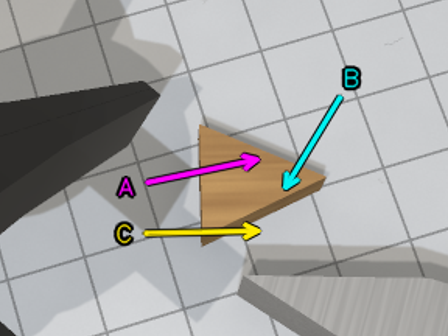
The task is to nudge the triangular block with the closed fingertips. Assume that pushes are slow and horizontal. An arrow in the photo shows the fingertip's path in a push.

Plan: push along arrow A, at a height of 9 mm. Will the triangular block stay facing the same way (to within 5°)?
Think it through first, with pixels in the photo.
The push goes from (147, 182) to (256, 159).
In the photo, it goes mostly right.
The center of mass is at (241, 185).
The push's line passes above the center of mass.
Pushing right, above the center of mass, turns it clockwise.
Answer: No
